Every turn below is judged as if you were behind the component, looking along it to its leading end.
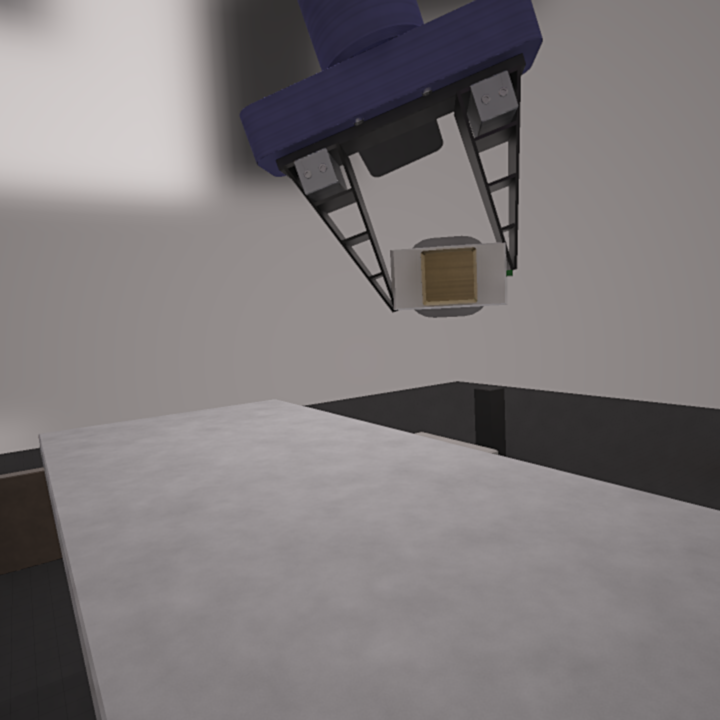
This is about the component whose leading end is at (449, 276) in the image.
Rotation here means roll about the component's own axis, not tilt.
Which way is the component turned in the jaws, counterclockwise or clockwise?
Counterclockwise
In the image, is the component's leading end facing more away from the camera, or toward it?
Toward
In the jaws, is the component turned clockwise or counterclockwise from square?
Counterclockwise
